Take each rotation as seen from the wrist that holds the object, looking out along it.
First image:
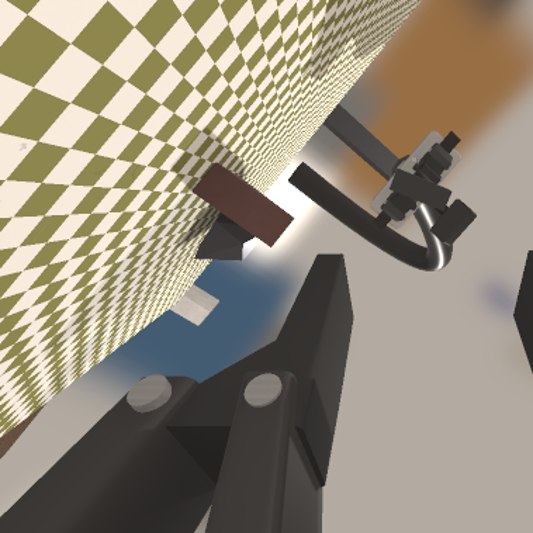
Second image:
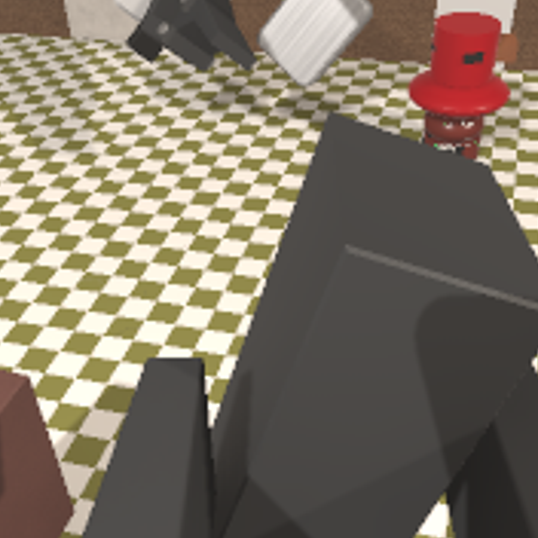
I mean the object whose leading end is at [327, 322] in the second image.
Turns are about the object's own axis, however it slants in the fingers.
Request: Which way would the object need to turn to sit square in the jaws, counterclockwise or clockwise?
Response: Counterclockwise
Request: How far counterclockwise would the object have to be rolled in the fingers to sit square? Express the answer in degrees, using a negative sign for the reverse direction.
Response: +19
